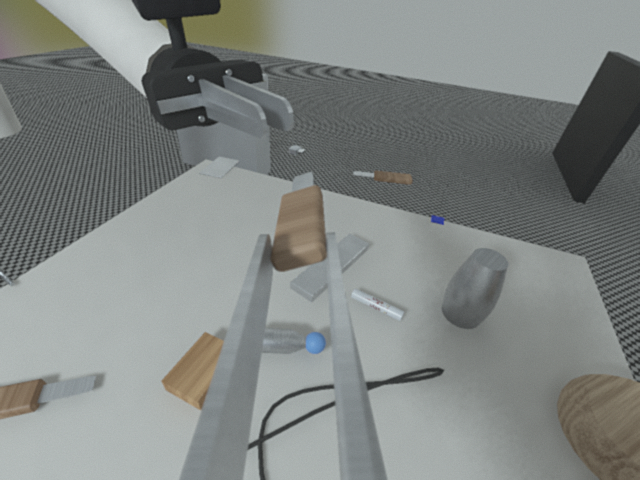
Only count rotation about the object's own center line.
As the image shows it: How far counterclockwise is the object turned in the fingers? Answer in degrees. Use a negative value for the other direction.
16
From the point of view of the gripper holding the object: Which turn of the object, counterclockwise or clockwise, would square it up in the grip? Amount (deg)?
16 degrees clockwise
